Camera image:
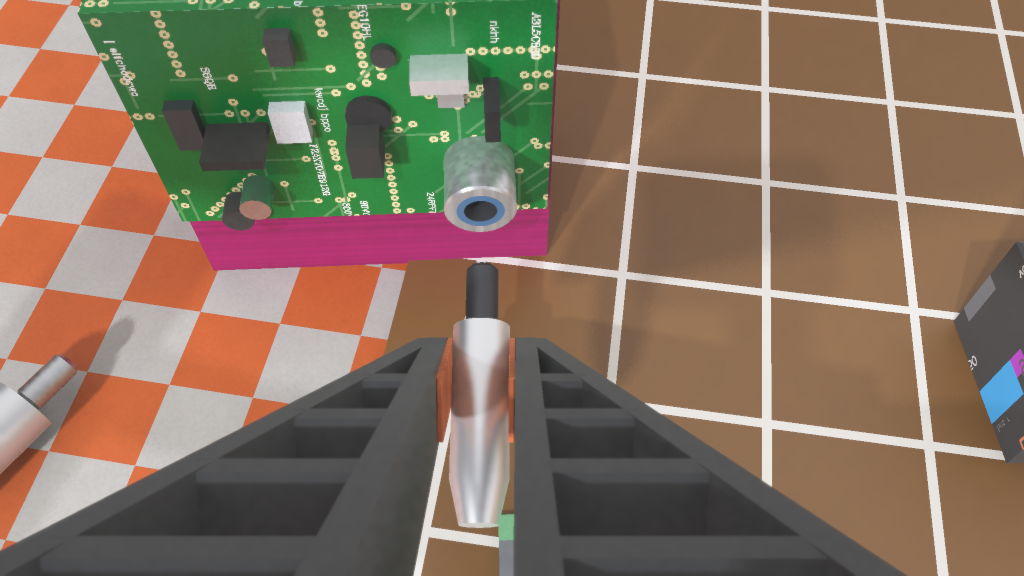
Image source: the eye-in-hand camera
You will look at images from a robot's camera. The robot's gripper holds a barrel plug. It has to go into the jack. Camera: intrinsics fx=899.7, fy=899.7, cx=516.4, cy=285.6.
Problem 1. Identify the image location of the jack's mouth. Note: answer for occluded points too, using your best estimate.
(480, 211)
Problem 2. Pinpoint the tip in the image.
(482, 266)
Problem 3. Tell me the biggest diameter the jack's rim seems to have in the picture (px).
33 px
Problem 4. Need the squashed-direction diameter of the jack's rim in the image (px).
21 px
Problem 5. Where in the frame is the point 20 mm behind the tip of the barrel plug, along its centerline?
(480, 379)
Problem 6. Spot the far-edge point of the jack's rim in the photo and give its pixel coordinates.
(480, 221)
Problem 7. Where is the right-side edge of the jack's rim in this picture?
(497, 210)
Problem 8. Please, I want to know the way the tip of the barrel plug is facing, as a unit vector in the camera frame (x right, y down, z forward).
[0.00, -0.93, 0.37]
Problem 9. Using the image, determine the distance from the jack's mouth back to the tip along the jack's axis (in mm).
12.0 mm
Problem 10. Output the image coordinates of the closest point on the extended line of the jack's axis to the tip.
(482, 266)
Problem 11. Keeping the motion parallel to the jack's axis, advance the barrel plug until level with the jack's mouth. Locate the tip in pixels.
(480, 211)
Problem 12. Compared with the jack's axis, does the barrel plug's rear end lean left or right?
Left
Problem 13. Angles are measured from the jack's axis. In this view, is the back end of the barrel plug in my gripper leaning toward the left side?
Yes
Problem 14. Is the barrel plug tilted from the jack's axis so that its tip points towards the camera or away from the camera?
Towards
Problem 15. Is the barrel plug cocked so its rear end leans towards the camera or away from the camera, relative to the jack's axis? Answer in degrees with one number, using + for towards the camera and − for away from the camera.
-12
